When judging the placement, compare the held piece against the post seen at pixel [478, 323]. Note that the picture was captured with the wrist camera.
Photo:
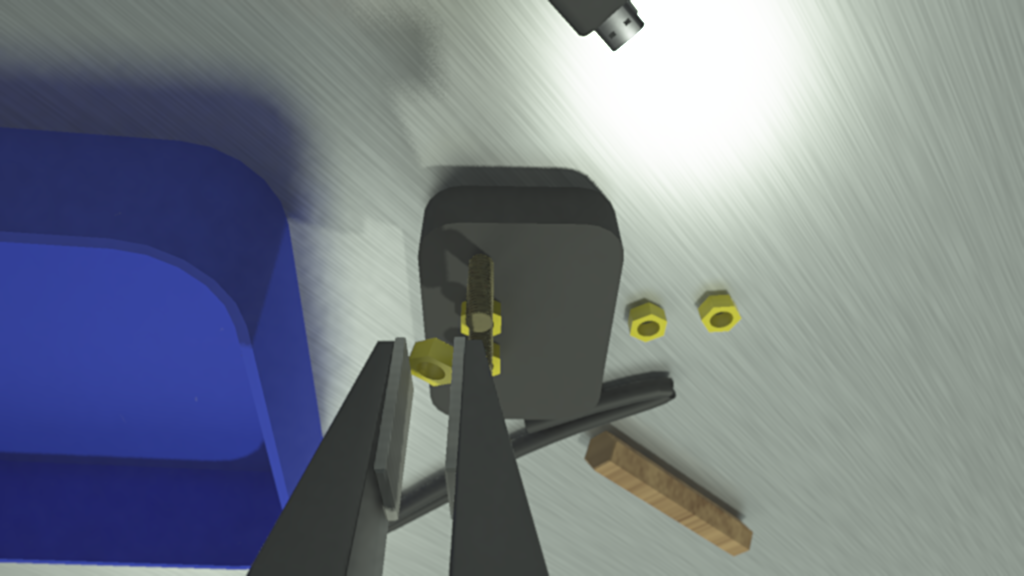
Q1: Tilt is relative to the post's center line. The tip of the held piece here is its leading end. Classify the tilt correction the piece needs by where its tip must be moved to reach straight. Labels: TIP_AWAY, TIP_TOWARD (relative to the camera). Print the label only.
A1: TIP_AWAY

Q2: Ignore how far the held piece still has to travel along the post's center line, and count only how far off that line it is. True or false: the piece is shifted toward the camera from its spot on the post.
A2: False

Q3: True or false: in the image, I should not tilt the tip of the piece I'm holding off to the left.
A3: False

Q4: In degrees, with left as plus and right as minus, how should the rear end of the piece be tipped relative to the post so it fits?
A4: -13°

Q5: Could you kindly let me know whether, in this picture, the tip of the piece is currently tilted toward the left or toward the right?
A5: The tip is tilted toward the right.

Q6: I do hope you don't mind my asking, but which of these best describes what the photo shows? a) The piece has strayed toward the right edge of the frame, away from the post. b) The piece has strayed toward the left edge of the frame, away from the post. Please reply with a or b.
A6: b
